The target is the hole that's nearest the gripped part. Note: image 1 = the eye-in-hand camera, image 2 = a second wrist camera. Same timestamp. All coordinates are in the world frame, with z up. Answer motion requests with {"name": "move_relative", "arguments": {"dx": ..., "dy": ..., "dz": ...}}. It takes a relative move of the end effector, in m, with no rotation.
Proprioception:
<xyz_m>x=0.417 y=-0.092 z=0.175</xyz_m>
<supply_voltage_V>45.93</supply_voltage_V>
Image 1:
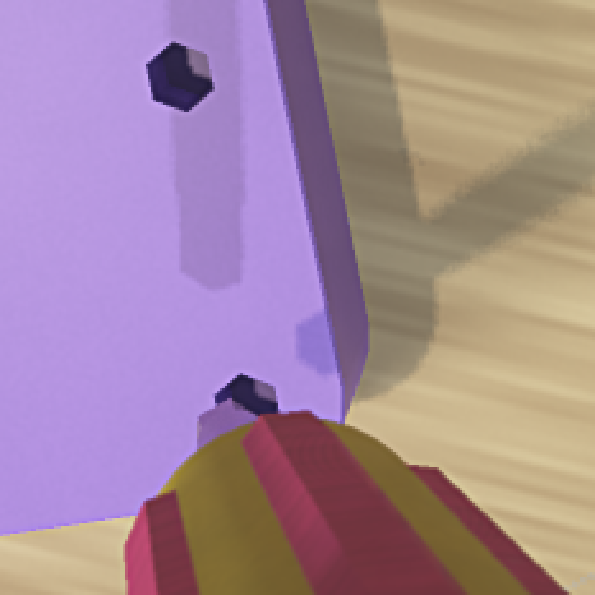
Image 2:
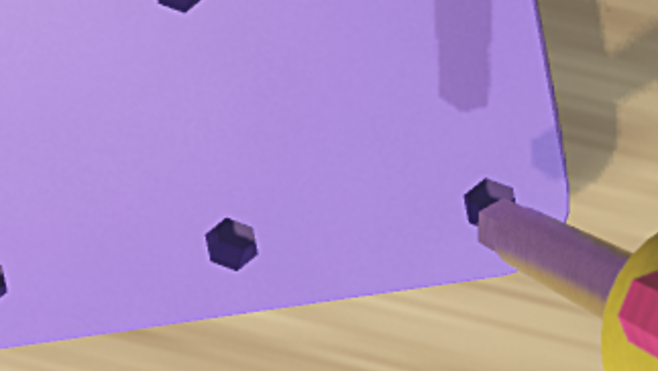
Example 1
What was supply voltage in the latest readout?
45.93 V
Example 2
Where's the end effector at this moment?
x=0.417 y=-0.092 z=0.175
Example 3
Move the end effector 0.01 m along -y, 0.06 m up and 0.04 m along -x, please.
{"name": "move_relative", "arguments": {"dx": -0.040, "dy": -0.010, "dz": 0.060}}
